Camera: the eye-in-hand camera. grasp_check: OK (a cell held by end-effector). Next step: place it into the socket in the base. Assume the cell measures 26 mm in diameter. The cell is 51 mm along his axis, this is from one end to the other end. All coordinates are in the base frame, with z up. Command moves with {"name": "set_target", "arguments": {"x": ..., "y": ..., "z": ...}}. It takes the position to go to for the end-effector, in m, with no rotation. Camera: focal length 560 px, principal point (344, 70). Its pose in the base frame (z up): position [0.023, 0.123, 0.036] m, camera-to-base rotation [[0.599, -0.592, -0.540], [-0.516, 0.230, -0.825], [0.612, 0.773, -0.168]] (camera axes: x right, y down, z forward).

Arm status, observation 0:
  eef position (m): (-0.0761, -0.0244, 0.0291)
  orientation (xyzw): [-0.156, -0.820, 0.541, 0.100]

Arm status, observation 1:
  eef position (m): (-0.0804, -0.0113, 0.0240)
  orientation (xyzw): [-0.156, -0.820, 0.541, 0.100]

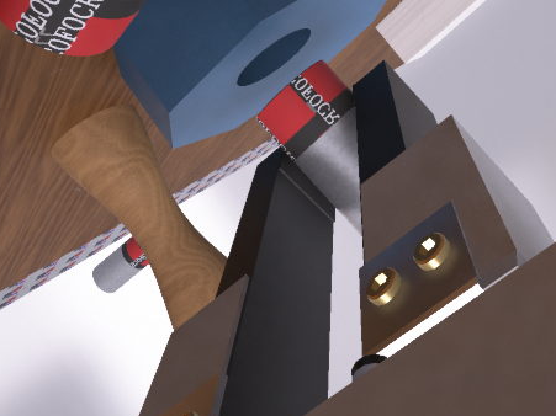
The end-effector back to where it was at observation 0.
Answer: {"name": "set_target", "arguments": {"x": -0.0761, "y": -0.0244, "z": 0.0291}}

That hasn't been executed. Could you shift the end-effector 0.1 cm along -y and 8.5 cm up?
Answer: {"name": "set_target", "arguments": {"x": -0.0804, "y": -0.0123, "z": 0.1090}}
